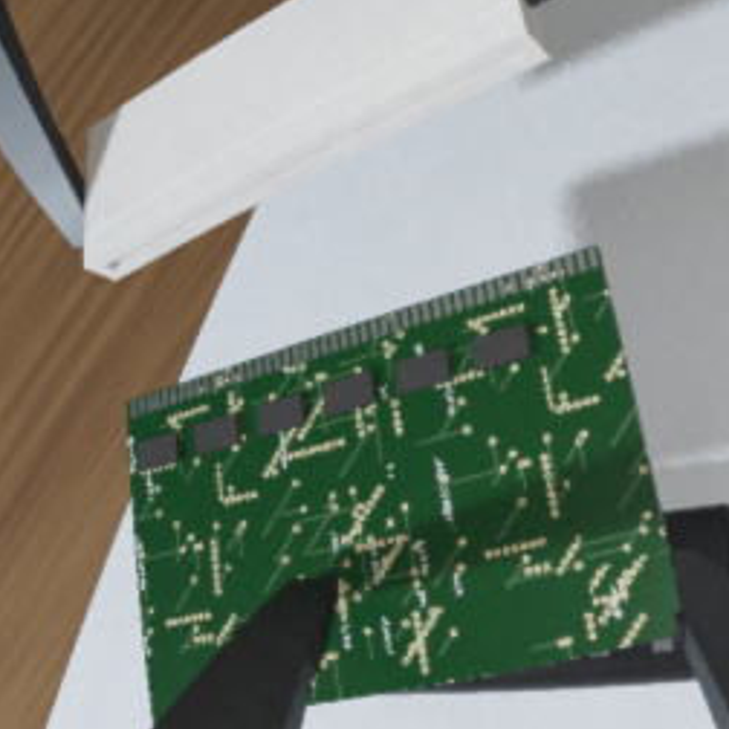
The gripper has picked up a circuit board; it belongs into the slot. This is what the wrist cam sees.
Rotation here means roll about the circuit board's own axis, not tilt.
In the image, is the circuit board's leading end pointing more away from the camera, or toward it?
away
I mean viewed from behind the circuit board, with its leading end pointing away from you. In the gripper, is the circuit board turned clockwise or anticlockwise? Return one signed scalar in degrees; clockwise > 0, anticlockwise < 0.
-20
